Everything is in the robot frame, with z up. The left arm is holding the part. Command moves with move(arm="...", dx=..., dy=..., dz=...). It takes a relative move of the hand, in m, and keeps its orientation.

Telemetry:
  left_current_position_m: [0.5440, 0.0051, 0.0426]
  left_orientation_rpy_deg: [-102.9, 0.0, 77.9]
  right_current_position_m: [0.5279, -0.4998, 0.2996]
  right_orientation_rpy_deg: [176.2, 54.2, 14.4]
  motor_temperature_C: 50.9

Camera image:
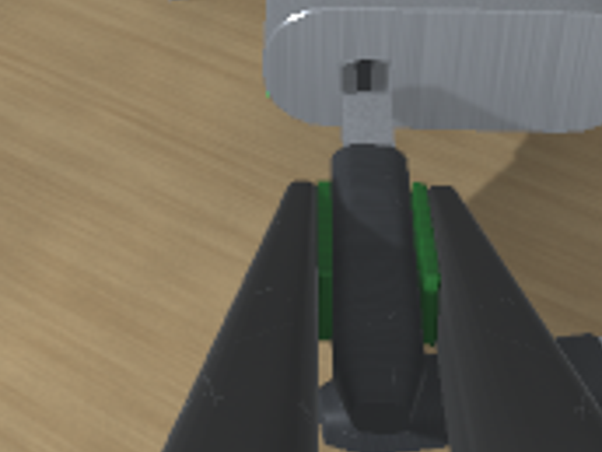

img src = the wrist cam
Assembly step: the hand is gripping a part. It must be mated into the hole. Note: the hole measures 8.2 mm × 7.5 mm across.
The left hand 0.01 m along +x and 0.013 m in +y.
move(arm="left", dx=0.0100, dy=0.0130, dz=0.0000)
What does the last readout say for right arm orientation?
[176.2, 54.2, 14.4]
